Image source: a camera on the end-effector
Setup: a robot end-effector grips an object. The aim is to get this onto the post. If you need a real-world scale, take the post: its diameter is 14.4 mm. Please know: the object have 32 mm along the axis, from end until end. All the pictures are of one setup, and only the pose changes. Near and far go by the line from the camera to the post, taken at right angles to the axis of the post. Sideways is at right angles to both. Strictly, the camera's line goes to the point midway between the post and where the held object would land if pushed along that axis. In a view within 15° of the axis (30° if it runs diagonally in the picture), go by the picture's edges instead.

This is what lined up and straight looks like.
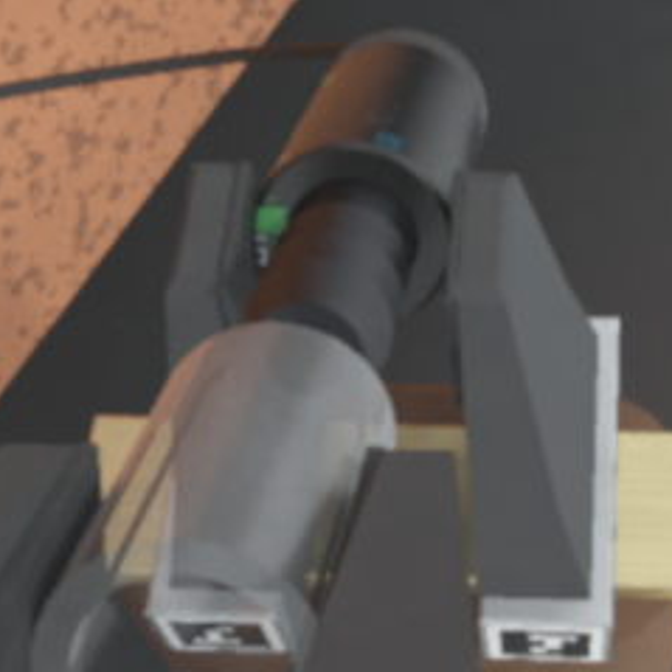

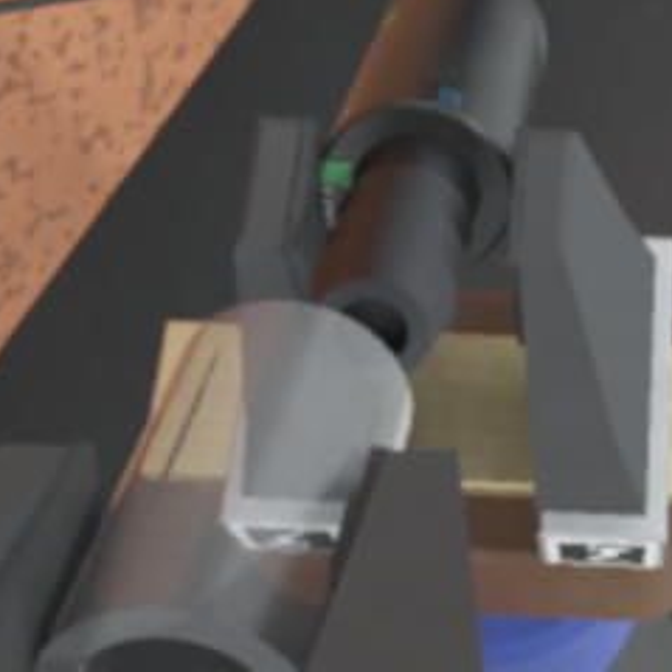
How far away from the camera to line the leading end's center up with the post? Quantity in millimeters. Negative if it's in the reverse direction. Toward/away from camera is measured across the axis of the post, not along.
3.2

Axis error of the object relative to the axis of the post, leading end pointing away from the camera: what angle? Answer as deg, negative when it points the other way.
-7
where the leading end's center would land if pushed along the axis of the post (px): [334, 288]

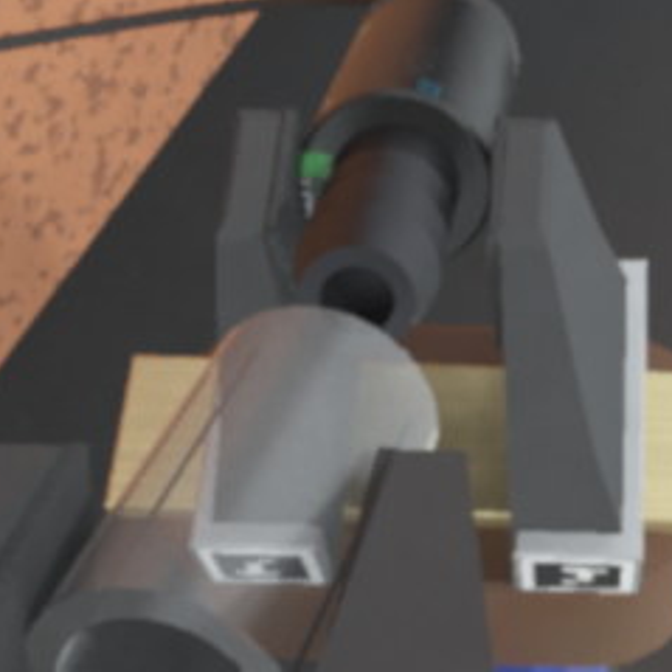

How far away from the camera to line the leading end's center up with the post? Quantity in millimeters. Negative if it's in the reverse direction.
-0.2

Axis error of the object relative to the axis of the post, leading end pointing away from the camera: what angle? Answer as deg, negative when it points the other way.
-10
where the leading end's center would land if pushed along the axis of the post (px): [356, 302]

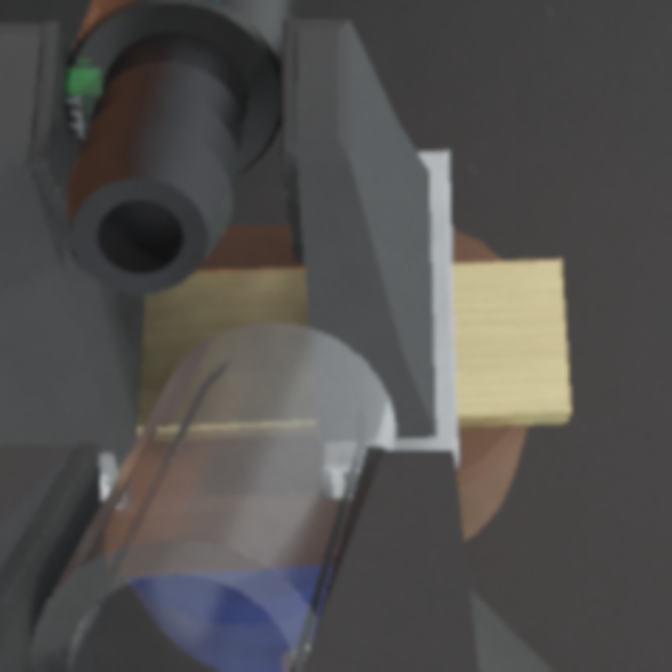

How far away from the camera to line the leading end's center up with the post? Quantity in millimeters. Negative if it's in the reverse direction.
-11.4

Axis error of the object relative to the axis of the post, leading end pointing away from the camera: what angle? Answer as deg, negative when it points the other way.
5
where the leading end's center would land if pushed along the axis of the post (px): [282, 368]

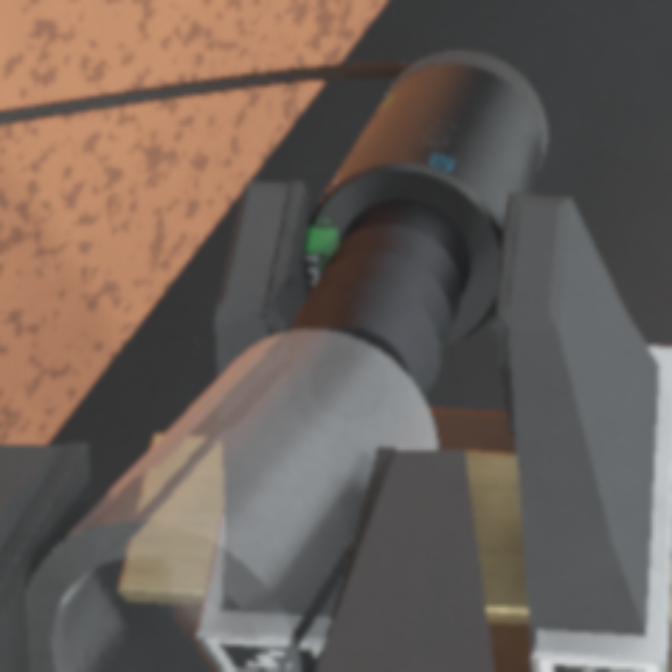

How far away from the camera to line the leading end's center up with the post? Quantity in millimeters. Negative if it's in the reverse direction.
0.0
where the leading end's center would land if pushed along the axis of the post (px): [349, 384]

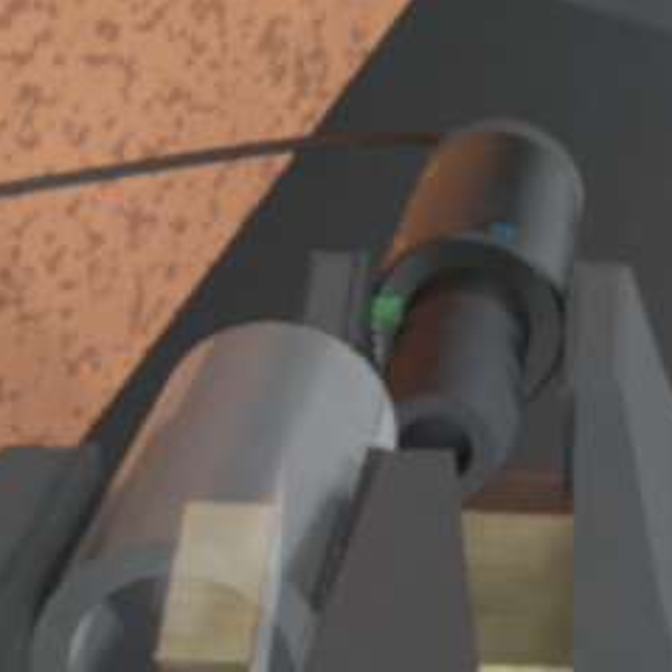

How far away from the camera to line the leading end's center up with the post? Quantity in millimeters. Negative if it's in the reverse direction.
4.1

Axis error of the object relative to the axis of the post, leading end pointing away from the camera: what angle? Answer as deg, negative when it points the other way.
-2
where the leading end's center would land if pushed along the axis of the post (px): [308, 364]

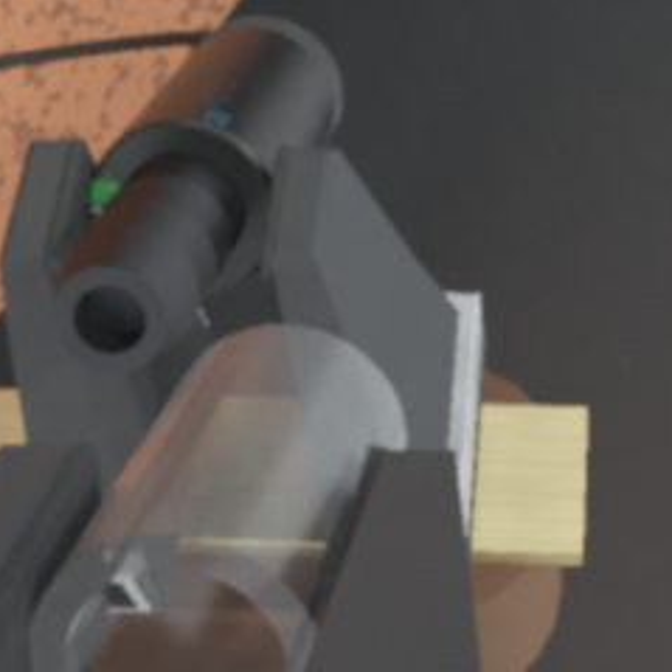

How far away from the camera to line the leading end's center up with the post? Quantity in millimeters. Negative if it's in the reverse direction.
10.8
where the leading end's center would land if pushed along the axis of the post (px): [333, 315]

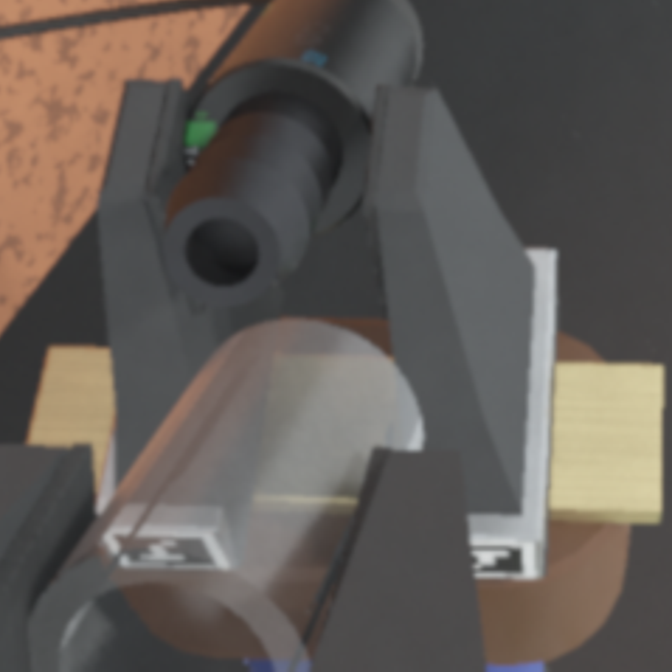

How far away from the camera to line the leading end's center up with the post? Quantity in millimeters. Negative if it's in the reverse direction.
-0.4

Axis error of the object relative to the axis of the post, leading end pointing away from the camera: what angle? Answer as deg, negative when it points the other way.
-4
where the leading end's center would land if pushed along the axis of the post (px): [348, 310]
